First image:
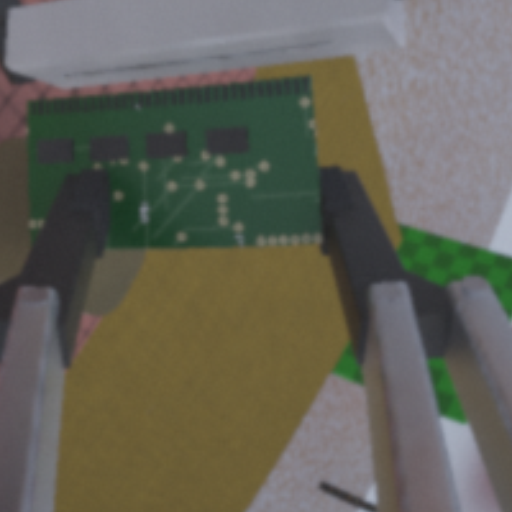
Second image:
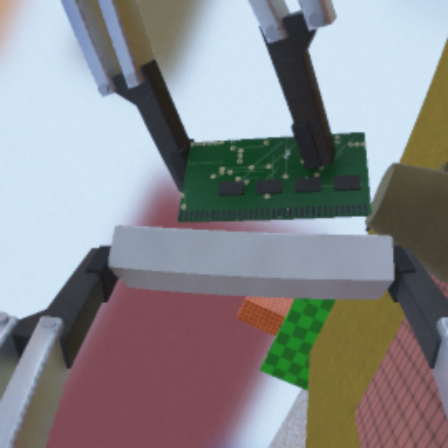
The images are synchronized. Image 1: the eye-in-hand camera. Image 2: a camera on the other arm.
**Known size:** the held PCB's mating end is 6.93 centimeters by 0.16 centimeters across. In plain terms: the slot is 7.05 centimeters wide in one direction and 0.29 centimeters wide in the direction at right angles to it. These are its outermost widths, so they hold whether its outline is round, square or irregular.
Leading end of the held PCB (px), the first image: (160, 89)
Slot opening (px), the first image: (184, 62)
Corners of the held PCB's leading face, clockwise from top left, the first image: (31, 99), (304, 75), (305, 76), (34, 100)
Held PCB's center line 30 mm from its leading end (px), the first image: (166, 221)
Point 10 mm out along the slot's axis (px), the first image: (184, 103)
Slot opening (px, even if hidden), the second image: (261, 244)
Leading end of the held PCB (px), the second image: (271, 219)
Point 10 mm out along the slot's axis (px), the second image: (262, 218)
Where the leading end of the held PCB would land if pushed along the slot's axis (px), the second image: (270, 238)
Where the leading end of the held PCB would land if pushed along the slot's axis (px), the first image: (160, 58)
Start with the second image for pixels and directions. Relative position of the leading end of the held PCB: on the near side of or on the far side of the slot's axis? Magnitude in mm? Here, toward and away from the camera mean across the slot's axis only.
Near side, 5.7 mm
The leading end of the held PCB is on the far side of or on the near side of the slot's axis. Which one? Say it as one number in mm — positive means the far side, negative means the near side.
-5.7
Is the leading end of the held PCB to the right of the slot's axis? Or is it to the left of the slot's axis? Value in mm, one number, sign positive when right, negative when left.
3.1
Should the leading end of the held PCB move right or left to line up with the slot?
Left
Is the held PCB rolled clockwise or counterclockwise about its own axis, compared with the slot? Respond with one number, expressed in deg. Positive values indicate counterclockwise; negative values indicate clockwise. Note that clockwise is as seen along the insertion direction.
-7
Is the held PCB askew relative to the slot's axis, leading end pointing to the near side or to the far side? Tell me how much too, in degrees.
Near side, 5 degrees
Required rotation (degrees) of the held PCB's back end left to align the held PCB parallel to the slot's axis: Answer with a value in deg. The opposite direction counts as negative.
0
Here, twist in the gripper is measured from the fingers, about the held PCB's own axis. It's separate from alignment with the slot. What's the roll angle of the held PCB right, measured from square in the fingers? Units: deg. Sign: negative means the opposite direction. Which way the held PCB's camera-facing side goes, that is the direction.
16
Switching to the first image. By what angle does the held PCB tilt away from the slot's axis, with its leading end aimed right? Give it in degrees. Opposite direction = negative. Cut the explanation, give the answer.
-2
